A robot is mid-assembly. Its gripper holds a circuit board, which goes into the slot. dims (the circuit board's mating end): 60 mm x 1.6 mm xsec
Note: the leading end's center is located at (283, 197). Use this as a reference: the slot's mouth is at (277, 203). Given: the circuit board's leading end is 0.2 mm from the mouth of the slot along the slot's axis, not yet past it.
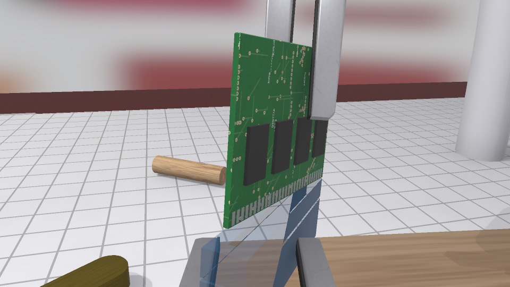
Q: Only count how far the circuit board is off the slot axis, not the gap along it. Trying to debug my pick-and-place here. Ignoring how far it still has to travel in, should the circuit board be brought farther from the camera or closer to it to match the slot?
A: Closer
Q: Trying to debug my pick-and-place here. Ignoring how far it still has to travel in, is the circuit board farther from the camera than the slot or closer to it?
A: Farther
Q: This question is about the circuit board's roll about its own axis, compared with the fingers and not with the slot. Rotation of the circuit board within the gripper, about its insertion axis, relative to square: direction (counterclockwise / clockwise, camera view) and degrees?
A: clockwise, 27°
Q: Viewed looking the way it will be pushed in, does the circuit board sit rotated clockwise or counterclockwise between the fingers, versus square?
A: clockwise
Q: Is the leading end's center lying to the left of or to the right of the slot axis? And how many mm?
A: right, 1.4 mm
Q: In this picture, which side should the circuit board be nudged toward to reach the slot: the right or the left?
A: It should be nudged toward the left.
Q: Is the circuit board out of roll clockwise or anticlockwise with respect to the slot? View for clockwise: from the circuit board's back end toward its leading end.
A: clockwise
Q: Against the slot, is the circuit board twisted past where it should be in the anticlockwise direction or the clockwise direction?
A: clockwise
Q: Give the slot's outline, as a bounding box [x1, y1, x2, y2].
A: [229, 178, 307, 246]
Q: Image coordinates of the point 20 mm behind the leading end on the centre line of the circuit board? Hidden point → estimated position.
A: (288, 134)
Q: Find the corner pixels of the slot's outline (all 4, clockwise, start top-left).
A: (229, 243), (301, 178), (307, 179), (238, 246)
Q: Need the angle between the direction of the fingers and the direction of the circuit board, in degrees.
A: 22°
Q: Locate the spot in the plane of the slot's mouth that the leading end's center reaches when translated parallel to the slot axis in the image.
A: (283, 197)
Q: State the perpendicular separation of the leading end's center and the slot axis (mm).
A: 6.0 mm
